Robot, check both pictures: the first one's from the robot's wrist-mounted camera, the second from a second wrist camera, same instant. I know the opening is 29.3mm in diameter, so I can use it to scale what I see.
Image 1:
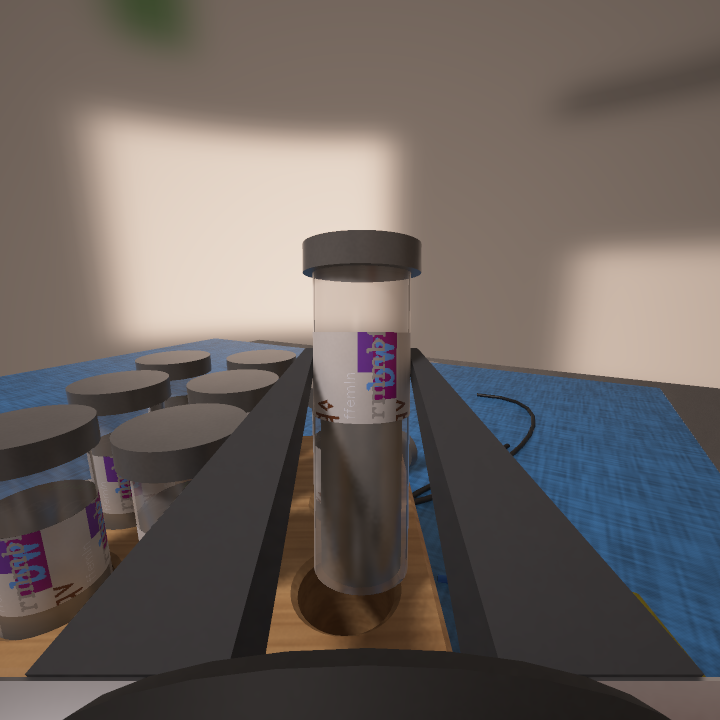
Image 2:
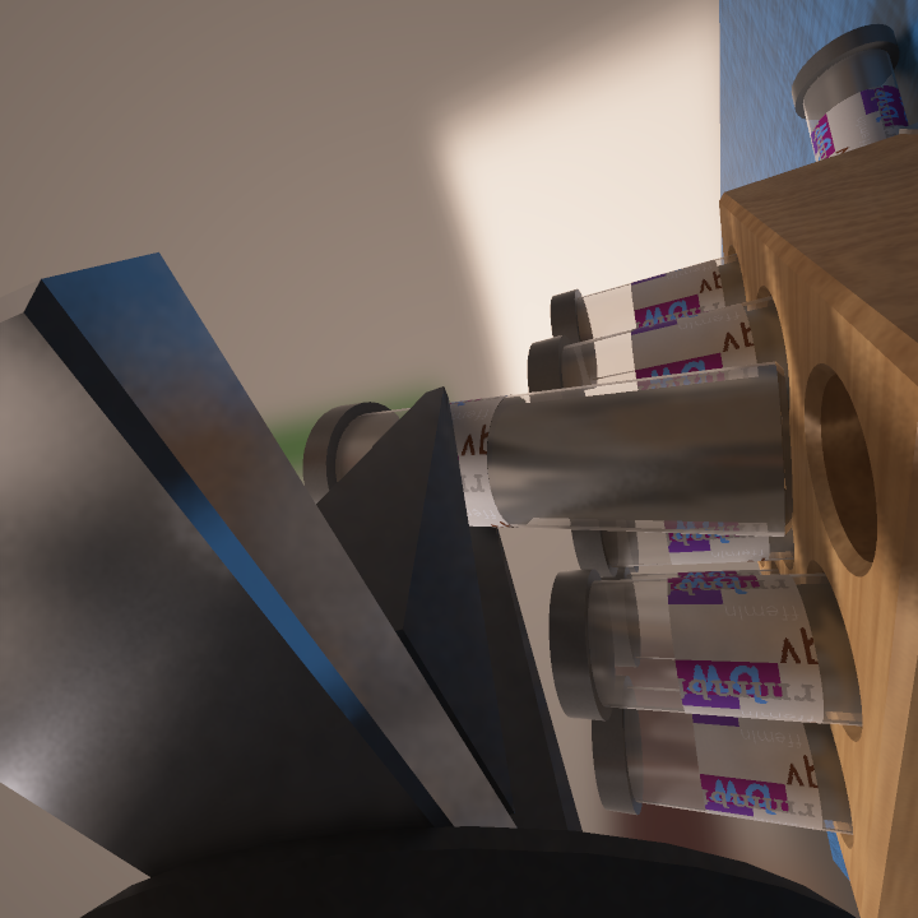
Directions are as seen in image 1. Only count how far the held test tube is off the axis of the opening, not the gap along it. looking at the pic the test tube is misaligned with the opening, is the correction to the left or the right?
to the left

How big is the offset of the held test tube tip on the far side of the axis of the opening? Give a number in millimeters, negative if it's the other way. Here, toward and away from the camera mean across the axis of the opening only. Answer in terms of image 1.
0.5

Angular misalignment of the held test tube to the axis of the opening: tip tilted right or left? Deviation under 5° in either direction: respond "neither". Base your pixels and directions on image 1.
neither

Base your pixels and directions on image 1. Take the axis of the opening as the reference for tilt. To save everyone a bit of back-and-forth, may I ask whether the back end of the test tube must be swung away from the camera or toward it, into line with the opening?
Toward

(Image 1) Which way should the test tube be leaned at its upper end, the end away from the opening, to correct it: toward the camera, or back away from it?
Toward the camera
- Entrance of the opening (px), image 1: [346, 585]
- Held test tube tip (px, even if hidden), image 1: [360, 566]
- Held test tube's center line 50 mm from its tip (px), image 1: [361, 402]
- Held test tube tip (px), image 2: [786, 448]
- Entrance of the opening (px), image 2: [834, 468]
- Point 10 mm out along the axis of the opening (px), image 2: [760, 476]
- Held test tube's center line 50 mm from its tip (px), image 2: [505, 461]
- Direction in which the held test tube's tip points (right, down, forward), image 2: [0.85, -0.04, -0.53]
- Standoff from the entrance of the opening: 6.1 mm
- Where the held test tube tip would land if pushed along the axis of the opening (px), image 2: [833, 442]
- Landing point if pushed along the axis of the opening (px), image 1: [361, 583]

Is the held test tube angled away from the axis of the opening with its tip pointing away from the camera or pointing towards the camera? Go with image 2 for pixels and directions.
Towards

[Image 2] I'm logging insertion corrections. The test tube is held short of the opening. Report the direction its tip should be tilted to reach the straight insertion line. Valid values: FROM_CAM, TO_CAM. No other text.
FROM_CAM
